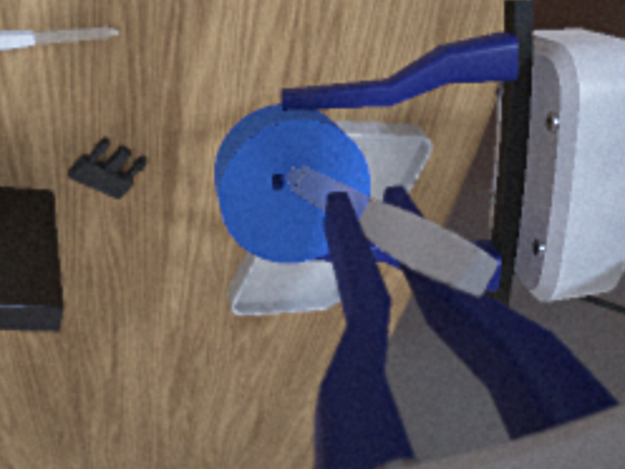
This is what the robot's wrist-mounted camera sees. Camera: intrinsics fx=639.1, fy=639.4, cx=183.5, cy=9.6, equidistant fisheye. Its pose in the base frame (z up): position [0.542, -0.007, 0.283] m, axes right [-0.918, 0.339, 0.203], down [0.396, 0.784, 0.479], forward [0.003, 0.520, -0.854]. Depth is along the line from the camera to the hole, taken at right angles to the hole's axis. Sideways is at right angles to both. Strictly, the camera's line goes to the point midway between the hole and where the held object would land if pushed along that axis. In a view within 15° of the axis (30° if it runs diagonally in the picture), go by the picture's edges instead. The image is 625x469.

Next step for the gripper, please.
Swing the held fitting's back end 11° left, pivoting on its tip. Turn it 32° counterclockwise, as seen from its back end. Shift the held fitting 0.40 cm left. Then slide it straight in.
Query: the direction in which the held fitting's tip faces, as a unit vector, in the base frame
[0.19, 0.49, -0.85]
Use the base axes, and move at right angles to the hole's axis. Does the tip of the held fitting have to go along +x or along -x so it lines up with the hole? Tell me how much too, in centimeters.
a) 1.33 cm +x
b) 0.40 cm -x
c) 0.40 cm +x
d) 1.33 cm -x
c
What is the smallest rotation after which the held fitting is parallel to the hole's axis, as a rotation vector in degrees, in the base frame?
[-3, 10, 5]
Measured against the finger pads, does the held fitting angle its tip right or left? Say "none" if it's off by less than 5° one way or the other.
left
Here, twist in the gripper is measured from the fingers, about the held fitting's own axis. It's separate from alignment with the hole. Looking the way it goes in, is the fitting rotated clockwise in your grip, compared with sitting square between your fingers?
Yes
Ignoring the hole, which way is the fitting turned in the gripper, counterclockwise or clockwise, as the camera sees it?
It's turned clockwise in the gripper.
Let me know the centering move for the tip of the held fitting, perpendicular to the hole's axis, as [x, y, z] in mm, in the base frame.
[4.0, 0.2, 0.1]
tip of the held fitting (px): [293, 175]
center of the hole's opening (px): [278, 182]
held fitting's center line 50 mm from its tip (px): [390, 228]
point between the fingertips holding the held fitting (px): [363, 208]
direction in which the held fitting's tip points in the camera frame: [-0.18, 0.05, 0.98]
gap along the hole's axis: 0.06 cm
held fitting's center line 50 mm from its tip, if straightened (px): [347, 265]
